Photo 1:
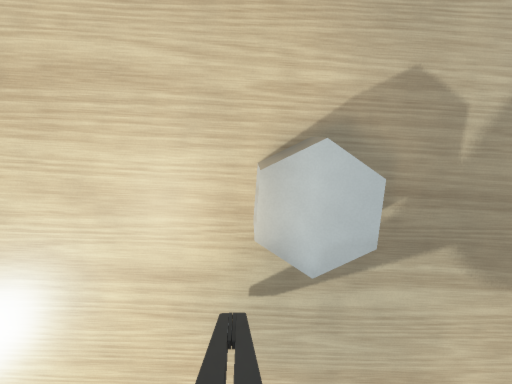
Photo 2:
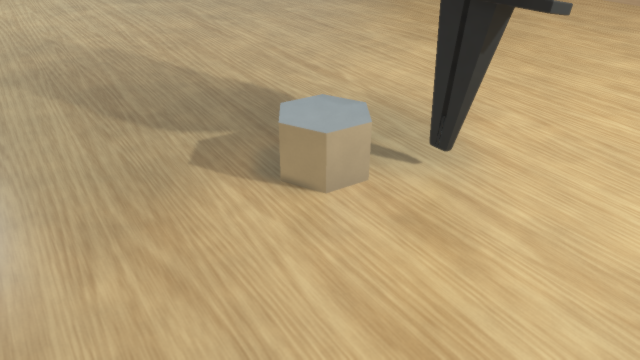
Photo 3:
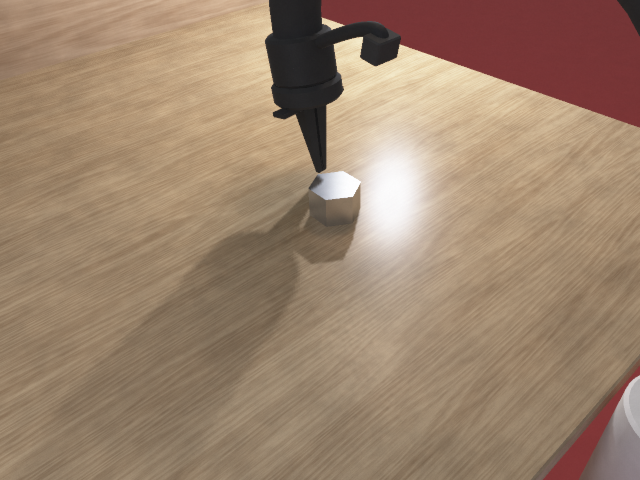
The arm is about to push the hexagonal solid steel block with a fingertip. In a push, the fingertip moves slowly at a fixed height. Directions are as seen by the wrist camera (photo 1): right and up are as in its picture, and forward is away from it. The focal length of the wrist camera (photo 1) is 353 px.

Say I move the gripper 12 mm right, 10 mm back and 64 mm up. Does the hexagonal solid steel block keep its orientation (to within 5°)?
No.

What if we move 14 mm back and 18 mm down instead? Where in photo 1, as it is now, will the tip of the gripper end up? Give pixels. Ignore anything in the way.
(231, 363)

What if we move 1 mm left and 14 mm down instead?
(230, 343)
